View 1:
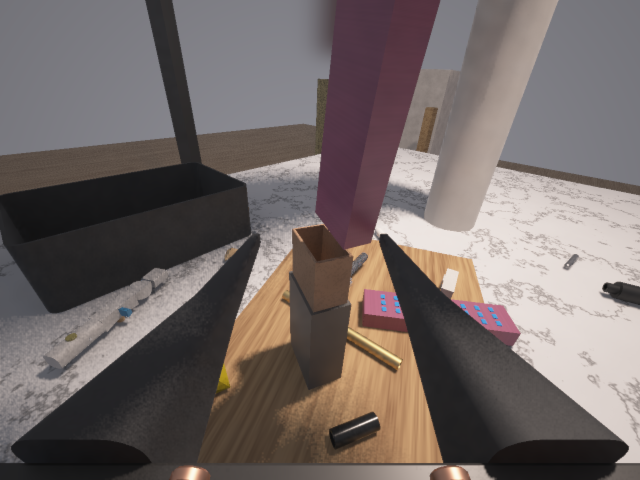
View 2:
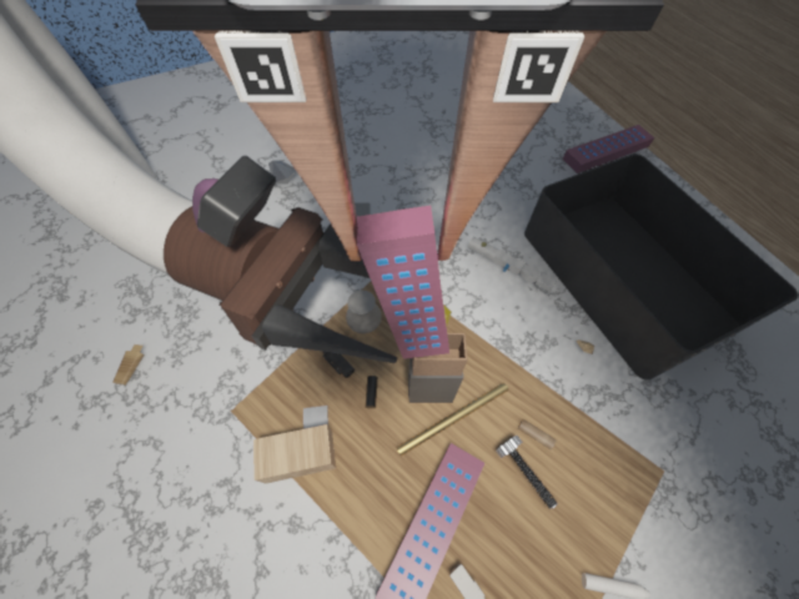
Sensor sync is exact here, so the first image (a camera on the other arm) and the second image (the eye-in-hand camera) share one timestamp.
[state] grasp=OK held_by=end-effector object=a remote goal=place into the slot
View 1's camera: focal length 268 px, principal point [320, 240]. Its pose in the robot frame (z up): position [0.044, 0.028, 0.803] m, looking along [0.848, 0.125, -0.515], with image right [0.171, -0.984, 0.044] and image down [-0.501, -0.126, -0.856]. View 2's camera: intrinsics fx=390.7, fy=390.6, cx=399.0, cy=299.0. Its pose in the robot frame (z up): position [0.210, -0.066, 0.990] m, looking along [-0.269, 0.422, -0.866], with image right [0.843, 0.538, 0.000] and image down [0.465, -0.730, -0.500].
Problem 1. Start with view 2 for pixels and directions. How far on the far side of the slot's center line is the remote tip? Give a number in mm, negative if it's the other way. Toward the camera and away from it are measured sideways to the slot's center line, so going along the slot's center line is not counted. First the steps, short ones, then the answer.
View 2: tip at [425, 345], slot at [440, 346]
View 1: tip at [341, 226], slot at [320, 240]
Let g be the gap along the axis, d the offset away from view 2's camera, and s the offset to the right in view 2
s ≈ -10.4 mm
In view 2 it looks -2.3 mm out along the axis: 0.41 g + 0.91 d + 0.04 s = -2.3
In view 1 it looks 7.8 mm out along the axis: 0.86 g - 0.11 d + 0.51 s = 7.8
Solving: g = 14.2 mm, d = -8.4 mm
Final answer: -8.4
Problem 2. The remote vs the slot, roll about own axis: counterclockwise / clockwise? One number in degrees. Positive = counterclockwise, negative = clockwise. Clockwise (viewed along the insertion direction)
3
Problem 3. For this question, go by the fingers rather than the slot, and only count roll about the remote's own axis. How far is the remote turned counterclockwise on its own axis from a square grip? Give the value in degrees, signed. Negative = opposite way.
3
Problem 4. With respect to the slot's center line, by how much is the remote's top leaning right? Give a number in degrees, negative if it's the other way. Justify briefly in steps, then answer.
Tip at [425, 345]
50 mm back along its center line: [416, 311]
If it were straight, that would be at [430, 311]
The difference has a component of 13.4 px left
At about 1.71 px/mm, that's 13.4 / 1.71 = 7.8 mm
Its top leans asin(7.8 / 50) = 9° that way, so its tip points right
Final answer: -9
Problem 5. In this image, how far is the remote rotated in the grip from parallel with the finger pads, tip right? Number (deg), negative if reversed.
9
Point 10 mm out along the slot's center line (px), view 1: [321, 225]
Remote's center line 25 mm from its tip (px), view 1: [349, 183]
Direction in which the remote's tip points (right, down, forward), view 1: [-0.10, 0.77, 0.63]
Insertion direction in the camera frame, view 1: [-0.04, 0.86, 0.51]
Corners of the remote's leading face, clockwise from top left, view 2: [401, 338], [447, 333], [449, 353], [403, 358]
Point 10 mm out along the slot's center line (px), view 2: [441, 340]
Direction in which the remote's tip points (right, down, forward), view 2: [0.16, 0.50, 0.85]
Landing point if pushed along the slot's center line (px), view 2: [424, 353]
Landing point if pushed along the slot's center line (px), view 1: [339, 249]
